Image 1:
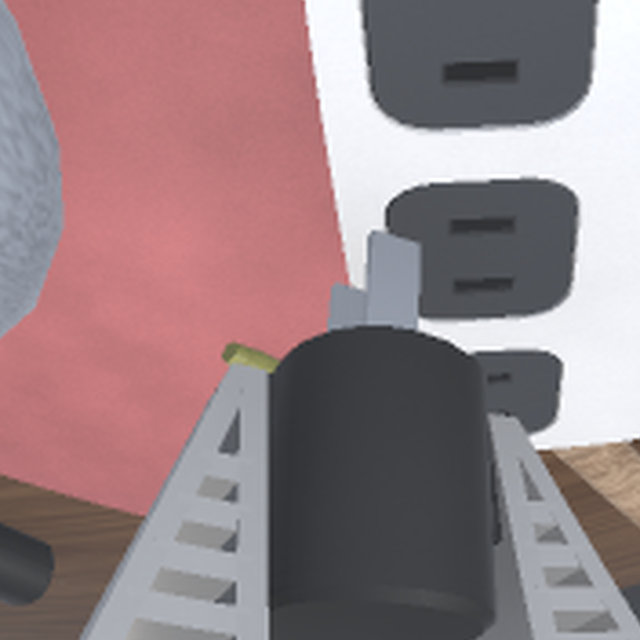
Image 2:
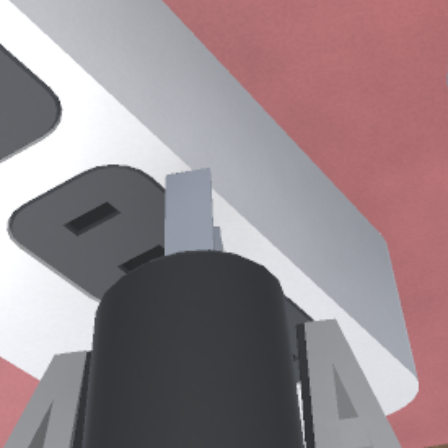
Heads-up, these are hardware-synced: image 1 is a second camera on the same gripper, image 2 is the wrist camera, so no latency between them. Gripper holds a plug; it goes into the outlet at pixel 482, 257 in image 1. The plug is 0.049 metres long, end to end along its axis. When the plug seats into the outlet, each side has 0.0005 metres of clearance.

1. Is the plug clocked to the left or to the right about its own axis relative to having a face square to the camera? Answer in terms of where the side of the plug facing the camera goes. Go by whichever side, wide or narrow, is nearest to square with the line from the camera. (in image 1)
Right
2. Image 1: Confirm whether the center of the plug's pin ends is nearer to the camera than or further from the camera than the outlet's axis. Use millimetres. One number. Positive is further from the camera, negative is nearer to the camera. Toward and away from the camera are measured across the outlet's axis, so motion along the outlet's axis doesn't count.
0.5
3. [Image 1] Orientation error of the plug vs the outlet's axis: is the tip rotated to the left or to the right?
Right
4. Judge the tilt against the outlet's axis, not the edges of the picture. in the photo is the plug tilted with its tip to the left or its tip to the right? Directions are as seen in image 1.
right
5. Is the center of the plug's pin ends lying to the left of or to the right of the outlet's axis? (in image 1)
Left
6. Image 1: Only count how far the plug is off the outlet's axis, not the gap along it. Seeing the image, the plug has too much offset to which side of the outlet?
The left
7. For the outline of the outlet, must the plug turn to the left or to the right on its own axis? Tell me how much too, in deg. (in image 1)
28° left
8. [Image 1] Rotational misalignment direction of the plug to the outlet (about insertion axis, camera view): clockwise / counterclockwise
clockwise
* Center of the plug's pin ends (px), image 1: (374, 264)
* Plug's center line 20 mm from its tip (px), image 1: (366, 399)
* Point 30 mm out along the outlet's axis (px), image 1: (501, 468)
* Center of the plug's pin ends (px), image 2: (194, 202)
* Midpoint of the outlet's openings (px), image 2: (119, 240)
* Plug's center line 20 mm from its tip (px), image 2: (196, 336)
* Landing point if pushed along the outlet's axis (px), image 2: (194, 200)
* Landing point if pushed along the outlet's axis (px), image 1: (374, 262)
